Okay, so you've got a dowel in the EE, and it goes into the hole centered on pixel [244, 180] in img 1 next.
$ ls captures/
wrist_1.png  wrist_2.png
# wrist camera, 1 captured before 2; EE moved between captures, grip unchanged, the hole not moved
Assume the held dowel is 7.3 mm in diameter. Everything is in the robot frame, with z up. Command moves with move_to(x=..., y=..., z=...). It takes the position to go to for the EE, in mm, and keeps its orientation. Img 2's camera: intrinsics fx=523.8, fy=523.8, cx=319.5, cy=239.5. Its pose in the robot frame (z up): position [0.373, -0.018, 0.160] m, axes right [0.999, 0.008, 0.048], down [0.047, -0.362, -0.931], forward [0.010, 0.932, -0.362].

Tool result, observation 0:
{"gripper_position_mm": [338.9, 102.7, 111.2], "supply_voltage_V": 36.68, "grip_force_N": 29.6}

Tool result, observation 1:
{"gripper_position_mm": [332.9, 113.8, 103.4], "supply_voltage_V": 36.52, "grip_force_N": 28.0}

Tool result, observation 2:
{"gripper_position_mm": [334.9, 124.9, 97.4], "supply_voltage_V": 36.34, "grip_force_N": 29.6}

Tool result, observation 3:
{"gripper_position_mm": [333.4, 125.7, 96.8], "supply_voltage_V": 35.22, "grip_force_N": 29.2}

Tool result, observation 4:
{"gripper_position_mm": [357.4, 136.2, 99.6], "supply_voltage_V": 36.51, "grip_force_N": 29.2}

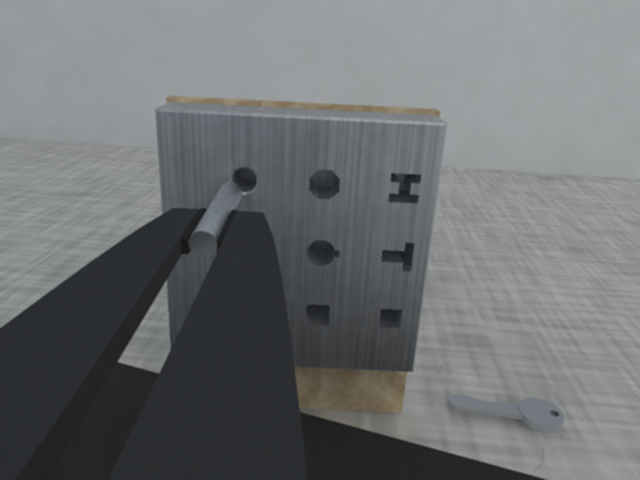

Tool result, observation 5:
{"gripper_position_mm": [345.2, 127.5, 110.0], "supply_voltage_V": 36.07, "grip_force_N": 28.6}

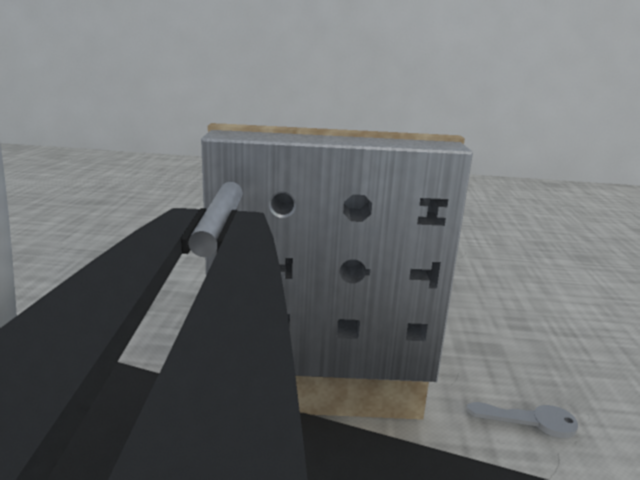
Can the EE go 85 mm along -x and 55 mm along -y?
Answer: move_to(x=260.2, y=72.5, z=110.0)
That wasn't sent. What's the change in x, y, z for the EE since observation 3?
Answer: [11.8, 1.8, 13.2]
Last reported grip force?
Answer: 28.6 N
